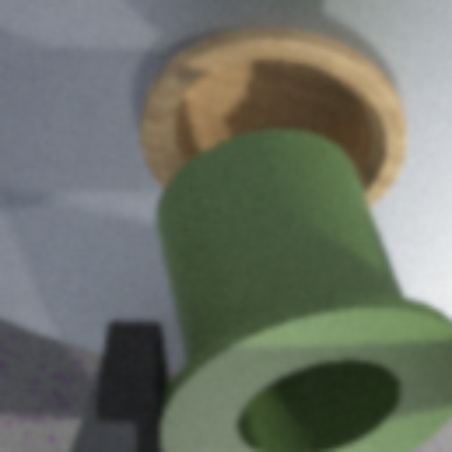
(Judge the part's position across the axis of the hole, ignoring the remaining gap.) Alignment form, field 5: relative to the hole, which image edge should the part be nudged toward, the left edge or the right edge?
Right edge
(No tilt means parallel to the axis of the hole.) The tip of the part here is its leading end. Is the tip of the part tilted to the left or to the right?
The tip is tilted to the left.
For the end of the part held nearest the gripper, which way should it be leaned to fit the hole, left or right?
left
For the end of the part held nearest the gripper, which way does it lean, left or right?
right
